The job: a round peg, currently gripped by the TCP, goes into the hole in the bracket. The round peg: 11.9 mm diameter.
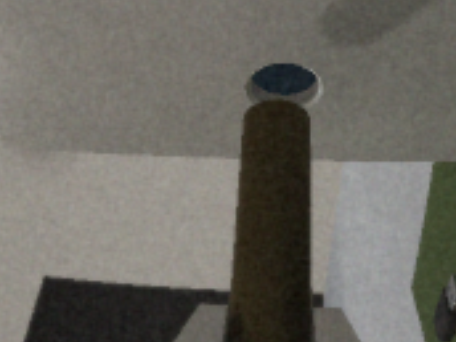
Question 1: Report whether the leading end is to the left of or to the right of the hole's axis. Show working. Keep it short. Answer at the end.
Leading end at (276,121), hole at (284,89)
Gap along the axis ≈ 10.2 mm
Pushed straight in, it lands at (277,78)
Its miss has a component of 6.8 px to the left
Scale that way ≈ 5.29 px/mm
Offset = 6.8 / 5.29 = 1.3 mm
=> Left
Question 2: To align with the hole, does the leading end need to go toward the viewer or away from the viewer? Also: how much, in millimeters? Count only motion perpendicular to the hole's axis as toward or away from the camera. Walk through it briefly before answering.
Leading end at (276,121), hole at (284,89)
Gap along the axis ≈ 10.2 mm
Pushed straight in, it lands at (277,78)
Its miss has a component of 11.0 px toward the viewer
Scale that way ≈ 3.48 px/mm
Offset = 11.0 / 3.48 = 3.2 mm
=> 3.2 mm away
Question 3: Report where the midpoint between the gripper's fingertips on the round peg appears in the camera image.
(269,338)
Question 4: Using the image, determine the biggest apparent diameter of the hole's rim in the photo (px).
69
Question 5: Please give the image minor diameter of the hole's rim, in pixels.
45
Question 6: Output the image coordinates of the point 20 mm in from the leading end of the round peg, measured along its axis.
(273,220)
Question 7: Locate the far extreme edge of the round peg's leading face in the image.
(276,142)
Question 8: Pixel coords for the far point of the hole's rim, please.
(283,111)
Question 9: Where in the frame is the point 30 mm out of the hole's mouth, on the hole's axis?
(282,231)
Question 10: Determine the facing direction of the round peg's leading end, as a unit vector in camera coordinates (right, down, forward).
[0.05, -0.74, 0.67]
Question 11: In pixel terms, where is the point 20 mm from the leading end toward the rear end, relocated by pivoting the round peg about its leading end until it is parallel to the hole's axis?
(274,222)
